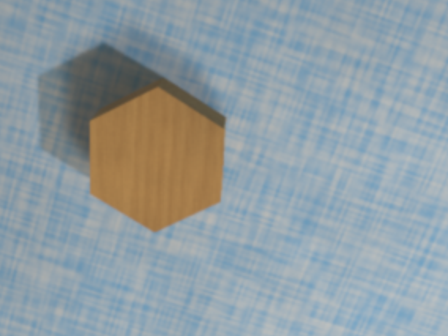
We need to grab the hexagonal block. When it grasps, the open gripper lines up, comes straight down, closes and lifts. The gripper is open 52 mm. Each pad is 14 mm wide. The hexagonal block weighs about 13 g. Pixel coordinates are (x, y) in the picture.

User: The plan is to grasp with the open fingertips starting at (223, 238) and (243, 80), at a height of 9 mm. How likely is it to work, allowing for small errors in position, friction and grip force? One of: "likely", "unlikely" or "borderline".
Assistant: borderline
